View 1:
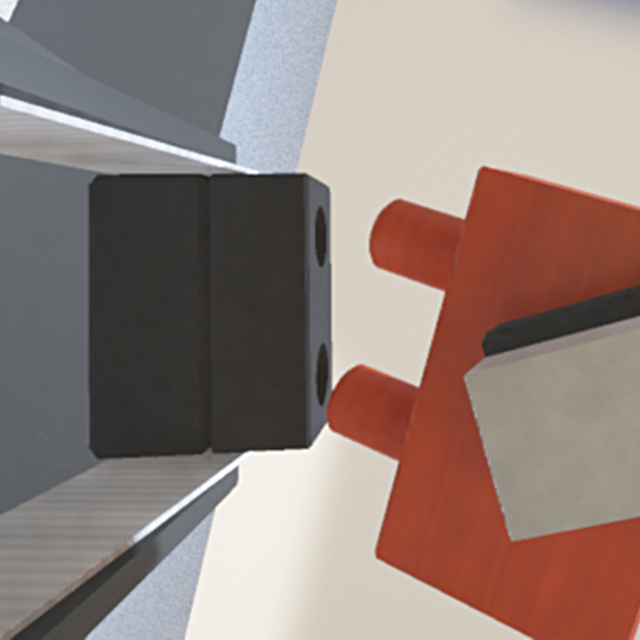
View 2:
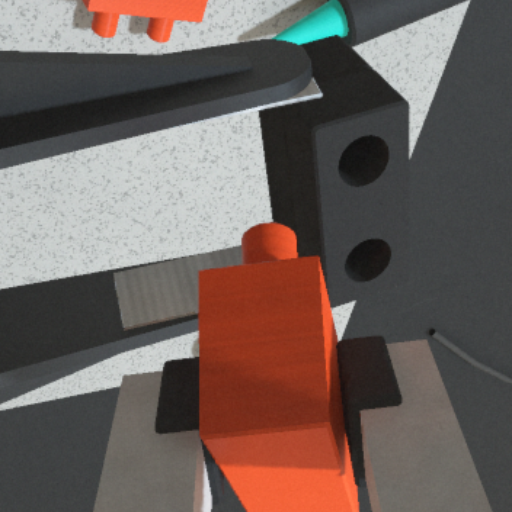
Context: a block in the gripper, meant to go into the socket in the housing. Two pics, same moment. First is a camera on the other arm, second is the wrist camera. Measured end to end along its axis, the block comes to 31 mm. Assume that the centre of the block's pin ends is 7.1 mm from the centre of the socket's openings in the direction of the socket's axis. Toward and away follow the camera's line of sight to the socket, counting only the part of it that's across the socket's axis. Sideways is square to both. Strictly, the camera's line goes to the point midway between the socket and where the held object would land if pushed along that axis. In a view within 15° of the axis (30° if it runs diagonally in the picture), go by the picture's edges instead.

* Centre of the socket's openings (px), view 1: (321,305)
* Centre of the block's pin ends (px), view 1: (363,315)
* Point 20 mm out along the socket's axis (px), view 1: (483,301)
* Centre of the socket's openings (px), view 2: (366,213)
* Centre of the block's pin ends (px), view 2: (279,272)
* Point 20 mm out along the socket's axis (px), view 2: (431,292)
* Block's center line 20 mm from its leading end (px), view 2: (286,405)
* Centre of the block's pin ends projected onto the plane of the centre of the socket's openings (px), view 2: (261,244)
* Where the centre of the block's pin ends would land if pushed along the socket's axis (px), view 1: (288,317)
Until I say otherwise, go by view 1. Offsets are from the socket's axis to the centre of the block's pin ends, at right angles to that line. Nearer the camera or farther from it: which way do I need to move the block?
Farther from it.
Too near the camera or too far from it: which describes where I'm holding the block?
Too near the camera.
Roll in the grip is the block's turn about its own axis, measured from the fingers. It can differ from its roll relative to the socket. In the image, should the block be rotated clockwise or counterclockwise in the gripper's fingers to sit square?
clockwise
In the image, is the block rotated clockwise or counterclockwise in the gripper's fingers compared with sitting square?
counterclockwise
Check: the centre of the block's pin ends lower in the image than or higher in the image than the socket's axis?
Lower
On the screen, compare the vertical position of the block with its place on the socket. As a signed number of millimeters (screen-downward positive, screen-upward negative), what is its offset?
+1.2 mm
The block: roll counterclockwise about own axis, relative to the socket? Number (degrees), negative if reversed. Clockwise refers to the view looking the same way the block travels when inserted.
8
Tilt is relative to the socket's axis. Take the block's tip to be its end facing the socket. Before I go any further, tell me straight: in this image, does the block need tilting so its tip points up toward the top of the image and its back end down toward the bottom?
No
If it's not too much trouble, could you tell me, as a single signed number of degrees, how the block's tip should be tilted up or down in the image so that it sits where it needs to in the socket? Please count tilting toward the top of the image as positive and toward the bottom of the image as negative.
-20°
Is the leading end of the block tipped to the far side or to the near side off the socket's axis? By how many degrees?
19° to the far side
